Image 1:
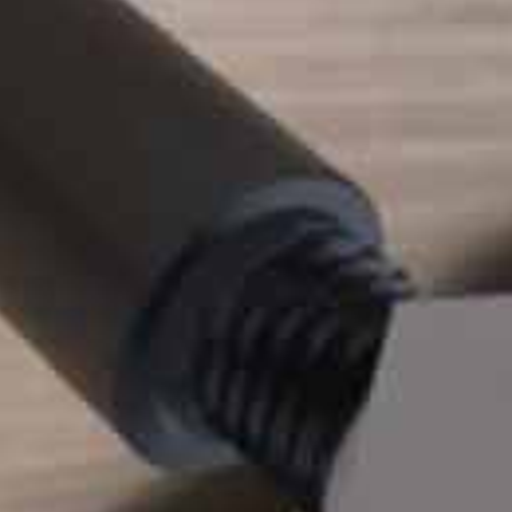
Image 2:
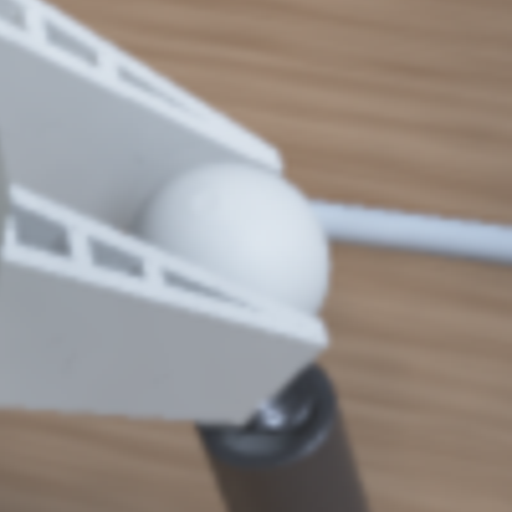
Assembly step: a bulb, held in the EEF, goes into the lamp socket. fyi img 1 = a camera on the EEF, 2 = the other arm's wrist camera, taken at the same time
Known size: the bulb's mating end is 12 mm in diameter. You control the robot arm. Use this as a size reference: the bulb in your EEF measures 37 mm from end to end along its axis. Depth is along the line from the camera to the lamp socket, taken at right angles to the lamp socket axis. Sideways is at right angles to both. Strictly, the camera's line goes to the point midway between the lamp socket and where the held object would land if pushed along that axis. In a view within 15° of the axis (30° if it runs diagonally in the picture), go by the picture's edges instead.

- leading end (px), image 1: (279, 325)
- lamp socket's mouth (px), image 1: (257, 324)
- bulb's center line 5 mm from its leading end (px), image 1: (338, 376)
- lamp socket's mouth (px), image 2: (264, 406)
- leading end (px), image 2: (266, 396)
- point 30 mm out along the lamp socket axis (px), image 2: (213, 252)
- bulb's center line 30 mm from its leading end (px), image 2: (218, 241)
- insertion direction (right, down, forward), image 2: [0.08, 0.57, 0.82]
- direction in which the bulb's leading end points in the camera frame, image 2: [0.06, 0.57, 0.82]
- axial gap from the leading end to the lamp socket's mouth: 1.3 mm
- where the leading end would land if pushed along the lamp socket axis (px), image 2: (268, 402)
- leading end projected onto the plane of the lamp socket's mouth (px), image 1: (265, 312)
